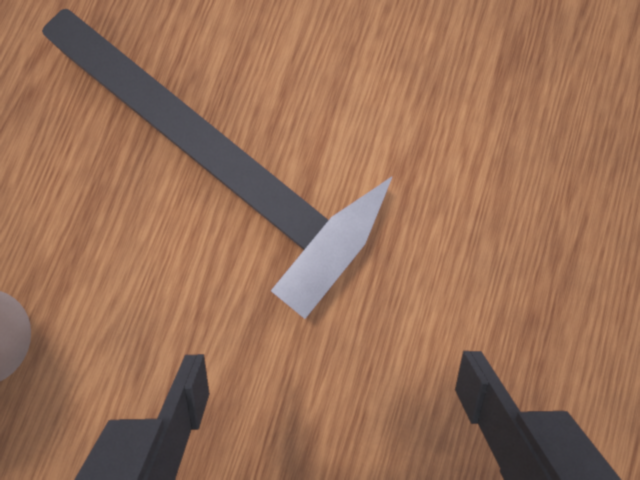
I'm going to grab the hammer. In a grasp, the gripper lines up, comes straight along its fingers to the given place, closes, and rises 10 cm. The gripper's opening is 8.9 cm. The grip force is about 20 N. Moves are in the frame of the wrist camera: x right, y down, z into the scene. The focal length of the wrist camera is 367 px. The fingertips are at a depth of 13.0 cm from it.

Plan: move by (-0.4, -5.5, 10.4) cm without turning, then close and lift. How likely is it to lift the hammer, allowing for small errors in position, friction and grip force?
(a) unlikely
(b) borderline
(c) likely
b

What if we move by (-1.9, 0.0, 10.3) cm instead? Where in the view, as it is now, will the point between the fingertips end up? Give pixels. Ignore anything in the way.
(297, 313)

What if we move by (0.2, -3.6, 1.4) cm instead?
(338, 268)

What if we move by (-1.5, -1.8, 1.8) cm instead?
(296, 311)

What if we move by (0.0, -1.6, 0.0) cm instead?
(334, 327)
